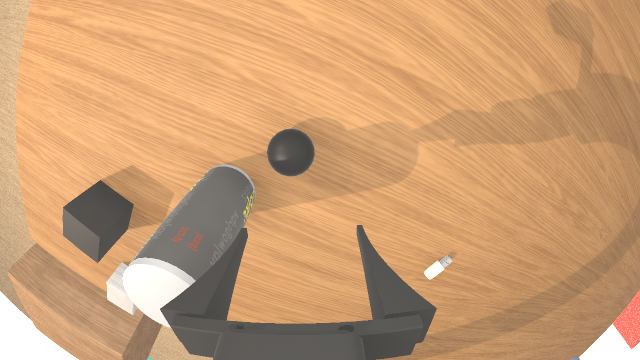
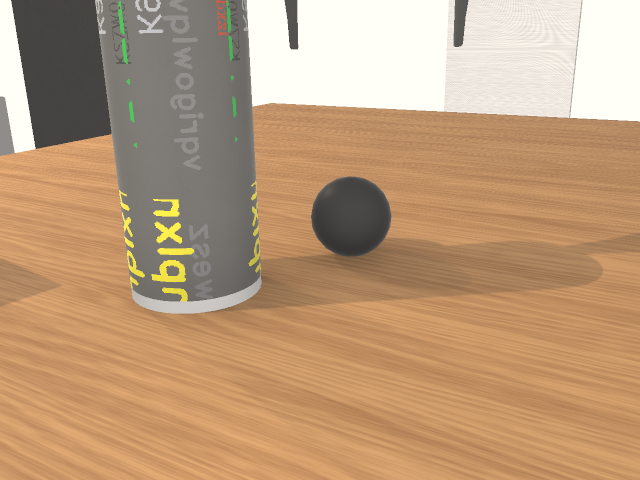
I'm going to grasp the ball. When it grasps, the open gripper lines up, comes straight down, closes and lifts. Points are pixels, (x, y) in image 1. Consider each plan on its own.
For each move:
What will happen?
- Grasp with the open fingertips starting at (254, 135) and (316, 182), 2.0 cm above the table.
It's held firmly, and lifts cleanly.
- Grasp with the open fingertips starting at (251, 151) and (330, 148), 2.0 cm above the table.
It's held firmly, and lifts cleanly.
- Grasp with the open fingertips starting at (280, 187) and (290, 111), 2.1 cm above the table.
It's held firmly, and lifts cleanly.
